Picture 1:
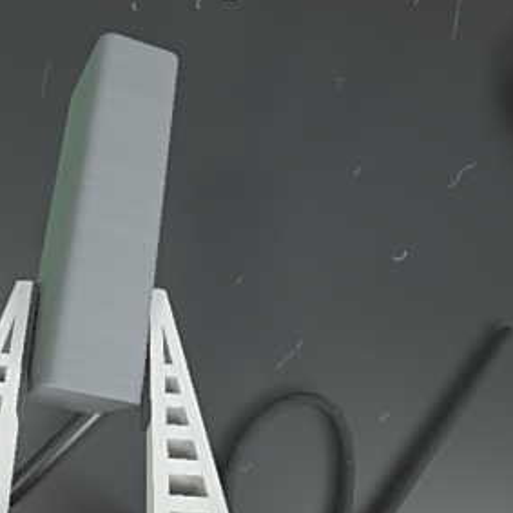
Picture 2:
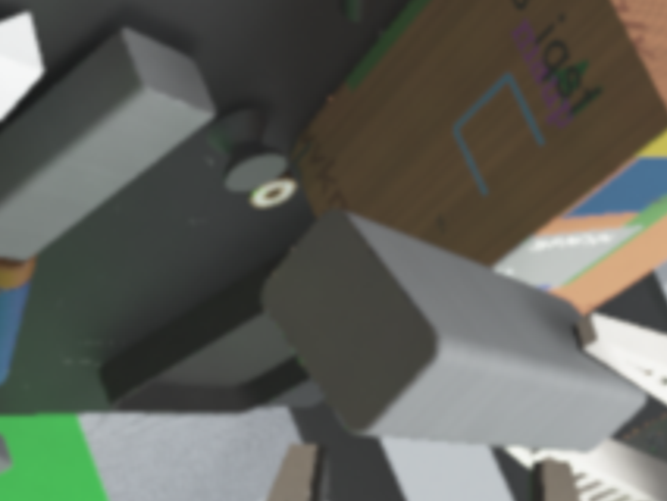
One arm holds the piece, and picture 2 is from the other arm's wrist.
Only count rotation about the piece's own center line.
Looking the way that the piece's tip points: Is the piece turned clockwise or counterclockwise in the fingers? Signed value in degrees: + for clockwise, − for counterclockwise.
+16

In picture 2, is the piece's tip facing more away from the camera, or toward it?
Toward

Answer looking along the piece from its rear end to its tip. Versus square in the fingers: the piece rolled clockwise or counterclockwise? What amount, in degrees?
16° clockwise

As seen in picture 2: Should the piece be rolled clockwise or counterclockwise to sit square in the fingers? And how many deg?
16° clockwise
